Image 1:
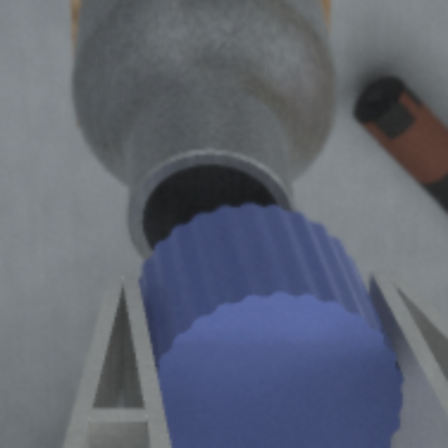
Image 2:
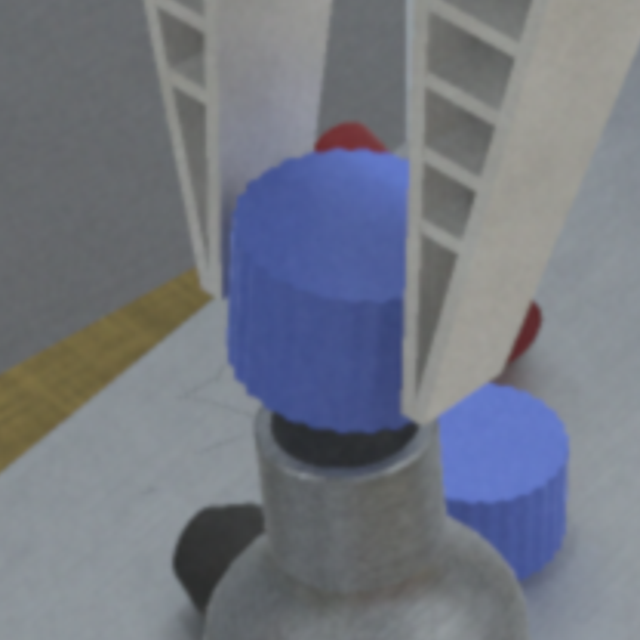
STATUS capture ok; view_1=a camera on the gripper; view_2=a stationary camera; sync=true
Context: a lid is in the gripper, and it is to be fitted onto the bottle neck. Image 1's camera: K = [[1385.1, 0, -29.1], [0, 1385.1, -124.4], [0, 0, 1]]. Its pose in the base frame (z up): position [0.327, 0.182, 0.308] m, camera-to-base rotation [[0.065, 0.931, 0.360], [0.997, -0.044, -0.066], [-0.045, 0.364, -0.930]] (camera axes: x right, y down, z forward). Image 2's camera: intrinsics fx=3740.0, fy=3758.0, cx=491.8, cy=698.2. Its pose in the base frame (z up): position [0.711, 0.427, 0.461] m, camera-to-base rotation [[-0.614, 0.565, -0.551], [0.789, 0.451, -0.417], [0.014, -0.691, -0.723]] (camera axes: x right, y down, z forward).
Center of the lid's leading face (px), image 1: [246, 305]
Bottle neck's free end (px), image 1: [211, 223]
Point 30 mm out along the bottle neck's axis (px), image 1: [220, 373]
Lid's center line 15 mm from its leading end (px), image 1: [268, 378]
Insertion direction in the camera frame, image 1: [0.12, -0.37, 0.92]
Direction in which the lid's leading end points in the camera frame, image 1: [0.02, -0.29, 0.96]
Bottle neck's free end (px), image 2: [345, 419]
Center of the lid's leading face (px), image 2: [348, 353]
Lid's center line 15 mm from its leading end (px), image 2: [356, 255]
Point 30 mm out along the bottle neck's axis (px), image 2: [326, 225]
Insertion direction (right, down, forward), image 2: [0.05, 0.72, 0.69]
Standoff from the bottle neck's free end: 14 mm
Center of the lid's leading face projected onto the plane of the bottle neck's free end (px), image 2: [356, 442]
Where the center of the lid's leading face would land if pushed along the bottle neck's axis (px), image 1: [240, 239]

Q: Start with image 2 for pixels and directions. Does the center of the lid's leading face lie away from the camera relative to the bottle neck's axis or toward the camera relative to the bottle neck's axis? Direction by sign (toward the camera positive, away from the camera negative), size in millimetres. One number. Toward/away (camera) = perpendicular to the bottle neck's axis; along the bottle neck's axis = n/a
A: 5

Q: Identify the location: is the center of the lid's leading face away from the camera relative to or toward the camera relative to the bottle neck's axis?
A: Toward

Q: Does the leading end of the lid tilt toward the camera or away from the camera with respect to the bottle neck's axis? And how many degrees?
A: Away, 1 degree

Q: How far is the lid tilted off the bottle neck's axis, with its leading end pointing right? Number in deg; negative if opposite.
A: -8
